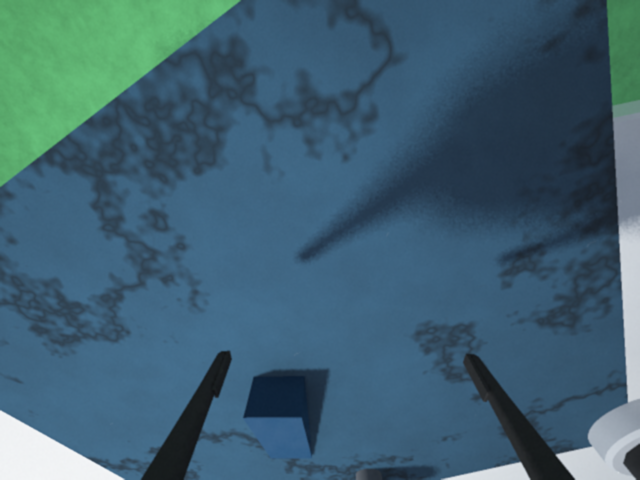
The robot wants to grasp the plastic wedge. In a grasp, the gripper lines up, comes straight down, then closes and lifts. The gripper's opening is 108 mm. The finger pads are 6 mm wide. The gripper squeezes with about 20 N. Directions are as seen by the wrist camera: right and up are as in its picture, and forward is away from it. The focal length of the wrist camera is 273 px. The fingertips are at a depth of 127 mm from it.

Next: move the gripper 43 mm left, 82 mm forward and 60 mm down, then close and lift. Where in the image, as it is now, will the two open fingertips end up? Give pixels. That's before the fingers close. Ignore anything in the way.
[210, 388] and [351, 390]

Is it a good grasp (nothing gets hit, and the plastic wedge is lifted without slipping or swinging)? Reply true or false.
true

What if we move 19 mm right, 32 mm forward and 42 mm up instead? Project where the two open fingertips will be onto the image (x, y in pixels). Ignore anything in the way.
[282, 259] and [468, 260]

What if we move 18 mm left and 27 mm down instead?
[192, 413] and [425, 417]

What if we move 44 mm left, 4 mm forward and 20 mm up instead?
[143, 310] and [367, 312]

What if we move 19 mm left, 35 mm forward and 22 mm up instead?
[217, 293] and [399, 295]

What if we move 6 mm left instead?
[219, 354] and [451, 357]
